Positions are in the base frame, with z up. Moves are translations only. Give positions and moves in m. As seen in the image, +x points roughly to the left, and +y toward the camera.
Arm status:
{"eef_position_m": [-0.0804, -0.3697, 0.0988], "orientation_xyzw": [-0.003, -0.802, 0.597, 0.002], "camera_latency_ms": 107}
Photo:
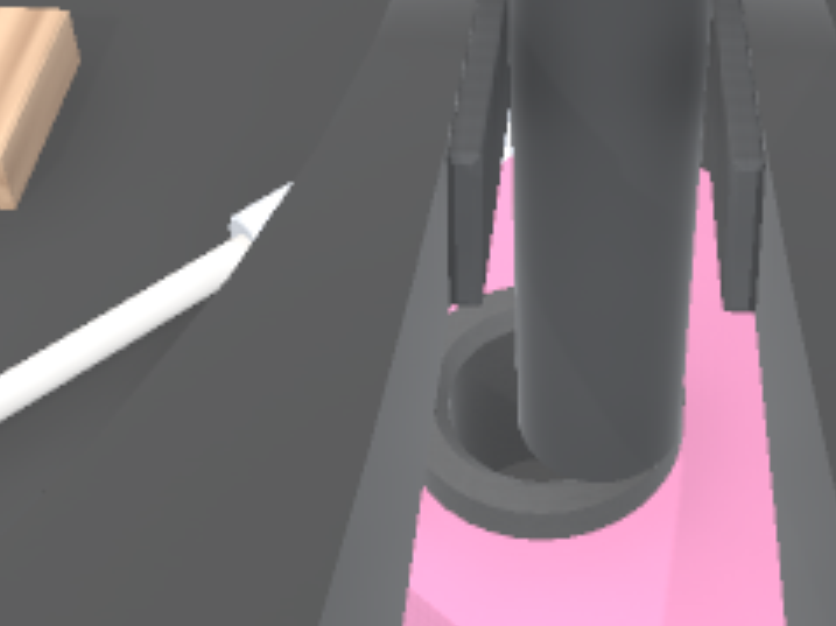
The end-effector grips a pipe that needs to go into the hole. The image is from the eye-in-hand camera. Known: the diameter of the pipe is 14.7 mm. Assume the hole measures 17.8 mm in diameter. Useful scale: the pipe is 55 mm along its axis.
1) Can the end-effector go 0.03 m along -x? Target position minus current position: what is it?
[-0.0300, 0.0000, 0.0000]
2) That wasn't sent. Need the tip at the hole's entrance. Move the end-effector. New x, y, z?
[-0.0752, -0.3743, 0.0958]
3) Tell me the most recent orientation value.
[-0.003, -0.802, 0.597, 0.002]
